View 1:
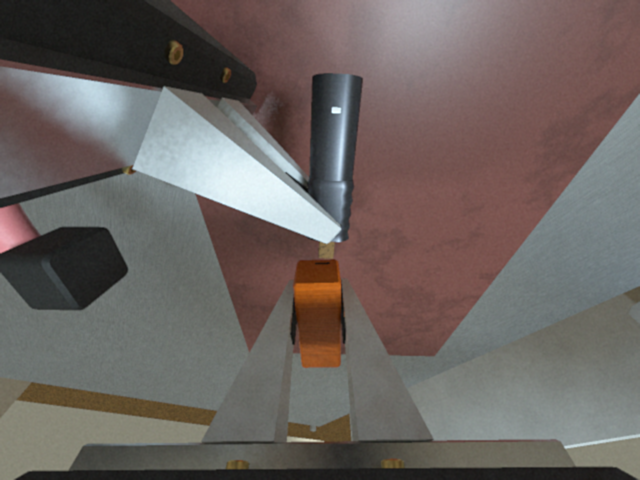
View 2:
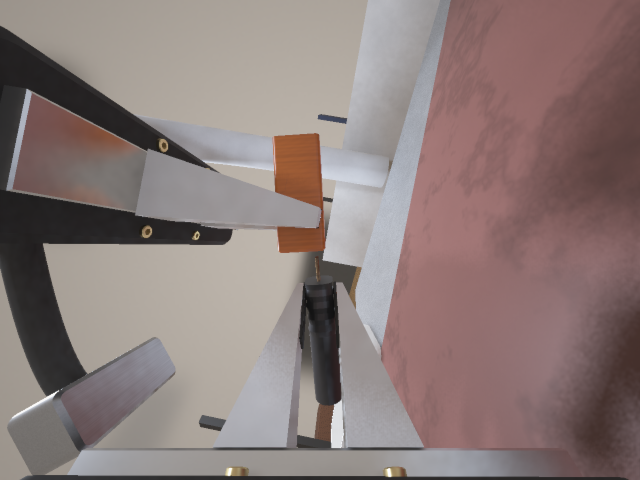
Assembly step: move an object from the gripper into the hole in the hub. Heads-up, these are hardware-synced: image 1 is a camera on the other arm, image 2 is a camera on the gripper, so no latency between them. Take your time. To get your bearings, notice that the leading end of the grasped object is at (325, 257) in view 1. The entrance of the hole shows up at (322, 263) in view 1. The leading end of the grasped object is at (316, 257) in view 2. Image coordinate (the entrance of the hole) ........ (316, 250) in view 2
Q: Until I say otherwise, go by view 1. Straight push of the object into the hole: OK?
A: Not yet. Tilt the object's back end 5° left, pivoting on its tip. Move the object 1.6 mm left. Then push it straight in.

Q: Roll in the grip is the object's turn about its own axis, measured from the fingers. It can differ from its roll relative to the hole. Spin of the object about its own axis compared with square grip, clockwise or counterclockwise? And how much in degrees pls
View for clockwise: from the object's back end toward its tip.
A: 0°
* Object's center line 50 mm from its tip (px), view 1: (333, 133)
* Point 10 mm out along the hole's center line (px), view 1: (321, 243)
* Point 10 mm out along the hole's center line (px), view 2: (317, 272)
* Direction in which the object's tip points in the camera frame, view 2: [-0.09, -0.99, -0.06]
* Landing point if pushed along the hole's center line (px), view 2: (316, 250)
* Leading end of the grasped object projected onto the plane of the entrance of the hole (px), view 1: (325, 263)

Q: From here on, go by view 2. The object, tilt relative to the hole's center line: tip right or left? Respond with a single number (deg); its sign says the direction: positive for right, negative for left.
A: -2

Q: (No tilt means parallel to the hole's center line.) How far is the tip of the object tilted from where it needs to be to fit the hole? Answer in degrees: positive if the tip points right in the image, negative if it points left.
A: -2°
